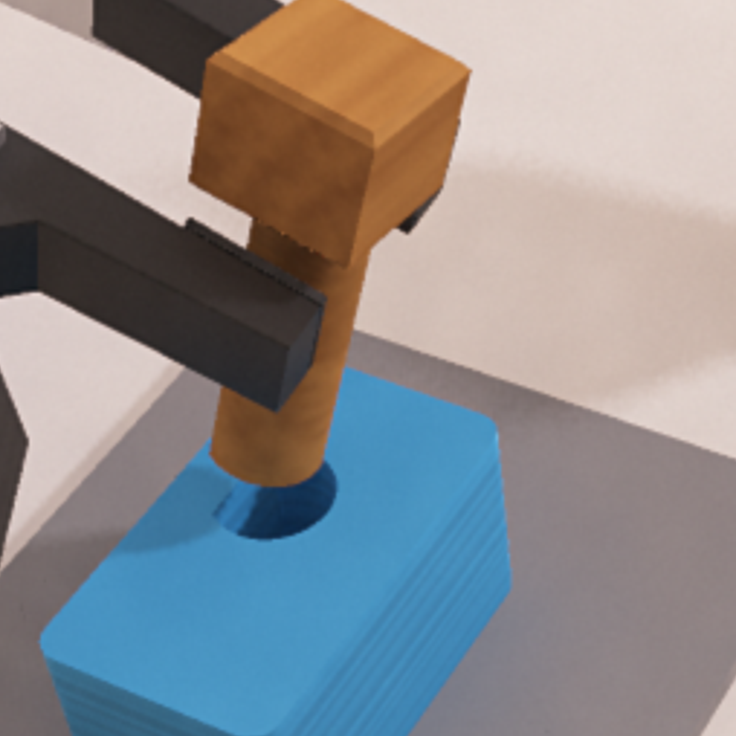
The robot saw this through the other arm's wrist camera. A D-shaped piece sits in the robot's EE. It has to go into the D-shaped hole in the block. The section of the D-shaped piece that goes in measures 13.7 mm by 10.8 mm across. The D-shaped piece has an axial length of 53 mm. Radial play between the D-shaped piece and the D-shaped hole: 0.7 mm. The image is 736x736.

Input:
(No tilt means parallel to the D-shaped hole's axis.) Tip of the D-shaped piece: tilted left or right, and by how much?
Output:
Left by 17°
